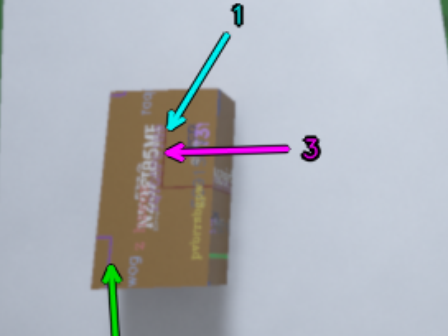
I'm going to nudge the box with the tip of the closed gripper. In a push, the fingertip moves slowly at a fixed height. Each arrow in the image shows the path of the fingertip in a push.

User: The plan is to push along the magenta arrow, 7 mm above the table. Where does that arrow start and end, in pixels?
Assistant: From [286, 149] to [168, 152]

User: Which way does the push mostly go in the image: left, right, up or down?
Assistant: left

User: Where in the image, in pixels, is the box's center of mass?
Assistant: [168, 188]

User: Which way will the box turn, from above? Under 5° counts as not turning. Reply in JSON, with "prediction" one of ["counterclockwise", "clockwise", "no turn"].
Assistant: {"prediction": "counterclockwise"}
